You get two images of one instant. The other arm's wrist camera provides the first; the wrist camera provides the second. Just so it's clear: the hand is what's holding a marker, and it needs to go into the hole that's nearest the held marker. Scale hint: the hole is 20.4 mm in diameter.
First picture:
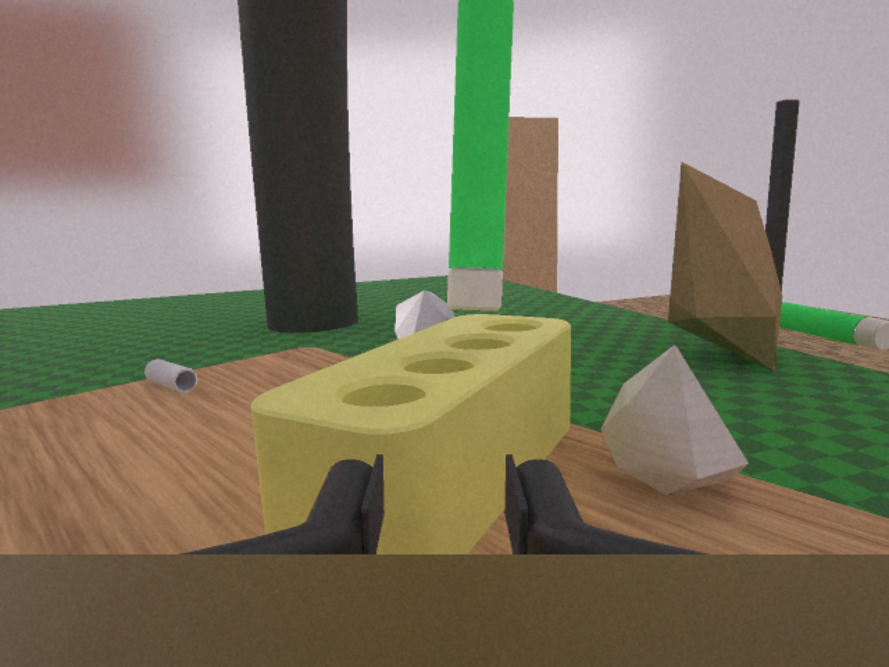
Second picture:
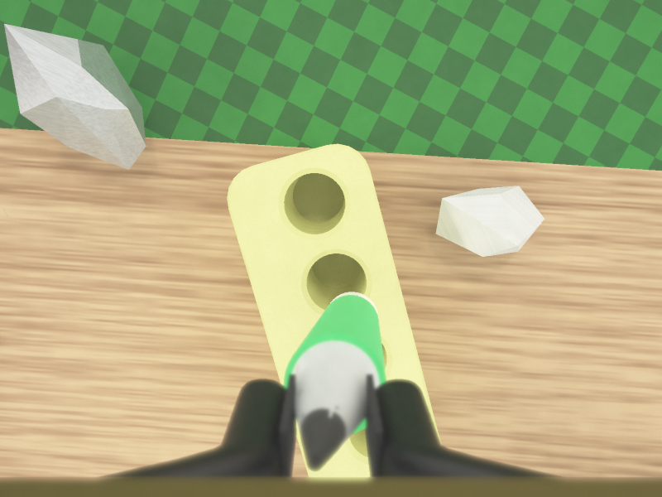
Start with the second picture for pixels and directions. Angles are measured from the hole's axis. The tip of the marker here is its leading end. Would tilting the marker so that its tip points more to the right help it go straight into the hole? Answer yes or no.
no
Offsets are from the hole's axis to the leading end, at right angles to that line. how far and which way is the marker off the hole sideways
5.0 mm right
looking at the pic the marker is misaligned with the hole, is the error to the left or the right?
to the right
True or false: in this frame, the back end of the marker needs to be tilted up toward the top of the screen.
False
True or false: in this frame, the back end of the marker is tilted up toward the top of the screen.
True
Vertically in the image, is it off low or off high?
Low
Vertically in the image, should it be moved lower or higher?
Higher
